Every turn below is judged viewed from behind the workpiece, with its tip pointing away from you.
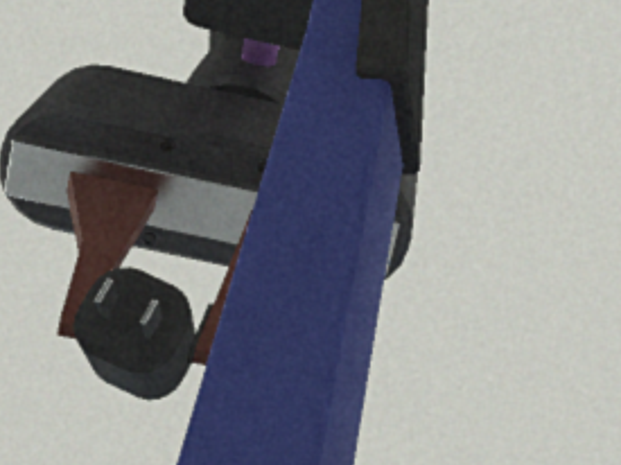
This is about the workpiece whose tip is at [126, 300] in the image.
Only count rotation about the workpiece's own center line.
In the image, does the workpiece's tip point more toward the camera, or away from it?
toward
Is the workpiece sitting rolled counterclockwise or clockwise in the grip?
counterclockwise
